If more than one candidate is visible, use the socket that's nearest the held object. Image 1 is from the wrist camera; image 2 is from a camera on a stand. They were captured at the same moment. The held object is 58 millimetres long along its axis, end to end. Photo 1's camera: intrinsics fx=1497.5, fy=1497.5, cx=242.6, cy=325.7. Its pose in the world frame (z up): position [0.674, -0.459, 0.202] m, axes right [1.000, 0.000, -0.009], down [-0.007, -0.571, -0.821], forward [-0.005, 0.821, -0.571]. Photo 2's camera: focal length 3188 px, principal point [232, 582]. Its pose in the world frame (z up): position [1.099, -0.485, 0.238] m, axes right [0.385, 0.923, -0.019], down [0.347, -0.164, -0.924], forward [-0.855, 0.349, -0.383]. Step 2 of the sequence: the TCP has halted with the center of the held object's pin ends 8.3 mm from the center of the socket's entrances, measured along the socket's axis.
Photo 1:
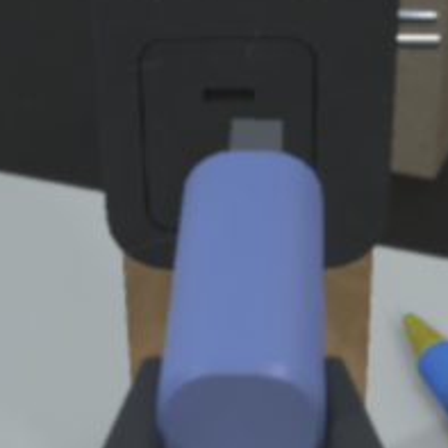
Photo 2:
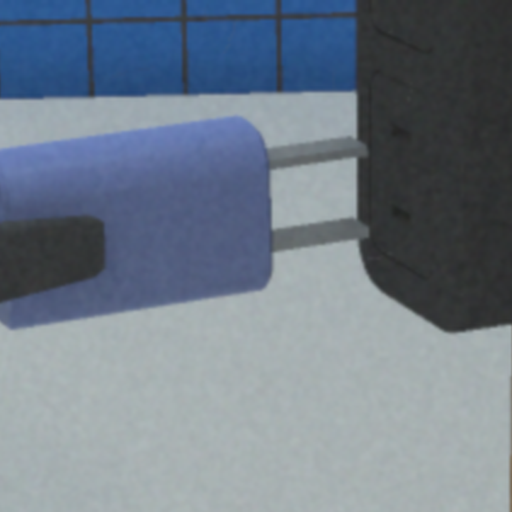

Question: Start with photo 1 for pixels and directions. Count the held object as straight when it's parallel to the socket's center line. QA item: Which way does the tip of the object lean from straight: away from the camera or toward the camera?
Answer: The tip leans 2° toward the camera.
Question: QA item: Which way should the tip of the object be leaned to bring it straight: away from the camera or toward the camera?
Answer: The tip should be leaned 2° away from the camera.
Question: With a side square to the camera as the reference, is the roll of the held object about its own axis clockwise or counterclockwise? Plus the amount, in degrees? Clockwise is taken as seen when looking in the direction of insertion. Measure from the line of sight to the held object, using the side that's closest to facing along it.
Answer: counterclockwise, 2 deg
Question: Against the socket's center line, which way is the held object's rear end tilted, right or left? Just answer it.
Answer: left
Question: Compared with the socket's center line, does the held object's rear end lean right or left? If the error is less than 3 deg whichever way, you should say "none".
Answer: none
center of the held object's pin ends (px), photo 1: [257, 167]
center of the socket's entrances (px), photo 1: [228, 138]
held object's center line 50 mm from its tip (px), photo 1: [243, 417]
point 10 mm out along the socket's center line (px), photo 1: [228, 175]
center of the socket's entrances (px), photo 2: [401, 175]
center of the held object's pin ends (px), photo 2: [362, 186]
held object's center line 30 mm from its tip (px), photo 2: [175, 214]
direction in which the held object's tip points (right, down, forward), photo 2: [0.94, -0.18, 0.31]
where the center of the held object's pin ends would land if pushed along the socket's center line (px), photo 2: [411, 179]
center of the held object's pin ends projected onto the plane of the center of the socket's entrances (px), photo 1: [256, 137]
